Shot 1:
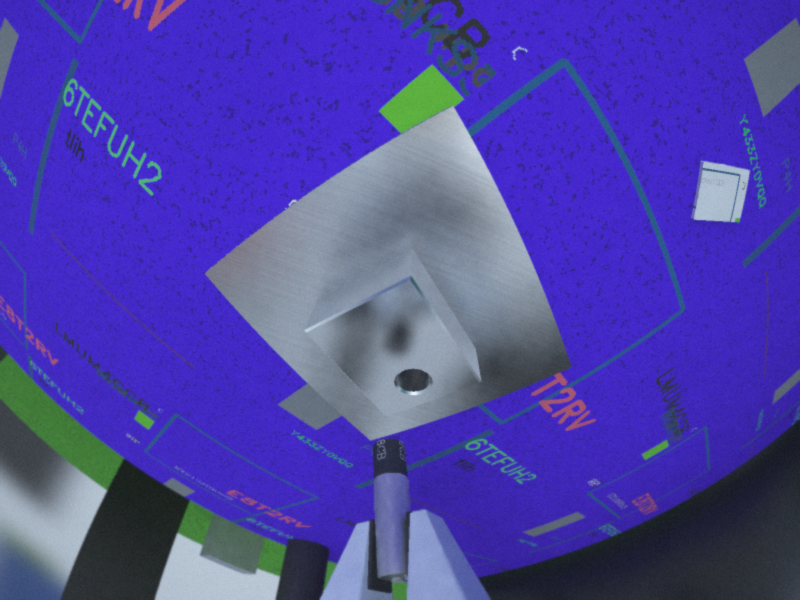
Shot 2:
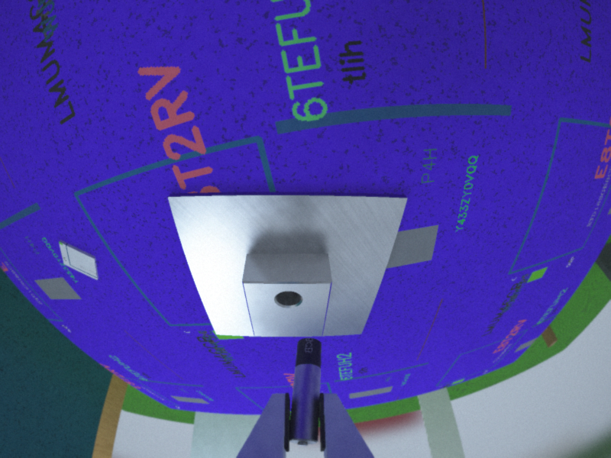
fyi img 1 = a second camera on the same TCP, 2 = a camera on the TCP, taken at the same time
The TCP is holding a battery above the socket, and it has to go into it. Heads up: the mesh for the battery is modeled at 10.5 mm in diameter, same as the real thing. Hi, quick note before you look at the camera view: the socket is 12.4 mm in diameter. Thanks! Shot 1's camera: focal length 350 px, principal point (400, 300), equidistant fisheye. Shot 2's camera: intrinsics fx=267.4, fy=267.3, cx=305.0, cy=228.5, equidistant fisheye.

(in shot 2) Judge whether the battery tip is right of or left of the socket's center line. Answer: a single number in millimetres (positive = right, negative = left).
9
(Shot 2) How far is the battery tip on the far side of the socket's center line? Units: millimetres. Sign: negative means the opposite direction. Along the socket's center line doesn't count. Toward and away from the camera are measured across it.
0
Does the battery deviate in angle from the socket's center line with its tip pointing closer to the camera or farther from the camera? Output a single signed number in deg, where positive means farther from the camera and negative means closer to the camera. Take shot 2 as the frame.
4
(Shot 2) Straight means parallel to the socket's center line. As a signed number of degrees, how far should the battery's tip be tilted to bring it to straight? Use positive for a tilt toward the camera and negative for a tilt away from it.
+4°
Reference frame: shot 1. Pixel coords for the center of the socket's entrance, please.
(413, 382)
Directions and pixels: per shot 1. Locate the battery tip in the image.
(388, 446)
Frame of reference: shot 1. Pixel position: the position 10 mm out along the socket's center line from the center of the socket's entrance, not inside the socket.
(412, 403)
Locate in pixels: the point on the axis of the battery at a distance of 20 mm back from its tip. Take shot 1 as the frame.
(392, 500)
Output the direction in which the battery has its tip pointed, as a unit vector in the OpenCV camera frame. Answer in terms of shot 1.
[-0.07, -0.54, 0.84]
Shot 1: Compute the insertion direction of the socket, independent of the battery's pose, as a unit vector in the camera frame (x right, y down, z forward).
[0.05, -0.55, 0.83]
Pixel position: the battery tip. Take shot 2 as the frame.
(309, 343)
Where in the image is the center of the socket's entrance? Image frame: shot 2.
(288, 299)
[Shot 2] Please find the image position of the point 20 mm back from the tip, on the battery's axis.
(306, 384)
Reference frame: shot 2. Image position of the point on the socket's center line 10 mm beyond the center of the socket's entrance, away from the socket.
(288, 316)
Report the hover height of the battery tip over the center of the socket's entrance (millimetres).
25
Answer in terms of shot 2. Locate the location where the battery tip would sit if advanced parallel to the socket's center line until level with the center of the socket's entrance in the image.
(306, 299)
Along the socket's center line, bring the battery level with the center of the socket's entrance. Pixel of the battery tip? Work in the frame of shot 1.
(393, 391)
